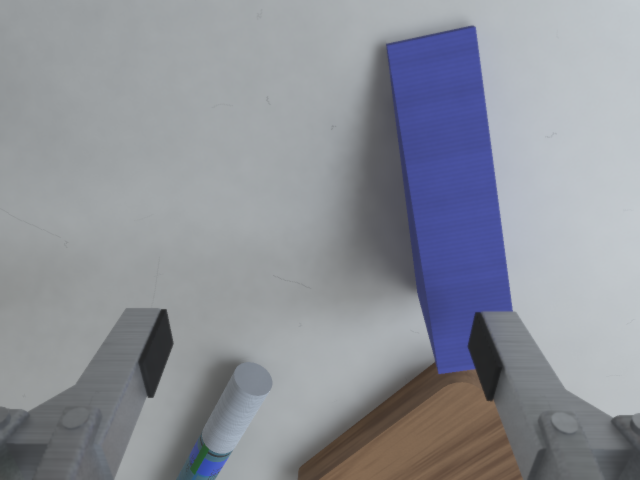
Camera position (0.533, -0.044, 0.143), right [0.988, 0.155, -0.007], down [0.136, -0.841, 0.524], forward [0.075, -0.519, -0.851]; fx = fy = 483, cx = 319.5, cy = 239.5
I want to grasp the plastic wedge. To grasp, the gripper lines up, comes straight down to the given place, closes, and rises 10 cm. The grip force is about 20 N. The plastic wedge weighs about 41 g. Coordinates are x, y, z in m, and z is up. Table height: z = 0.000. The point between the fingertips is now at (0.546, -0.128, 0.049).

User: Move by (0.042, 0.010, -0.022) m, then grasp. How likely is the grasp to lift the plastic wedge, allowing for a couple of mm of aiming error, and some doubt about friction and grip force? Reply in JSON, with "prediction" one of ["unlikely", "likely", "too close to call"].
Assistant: {"prediction": "too close to call"}
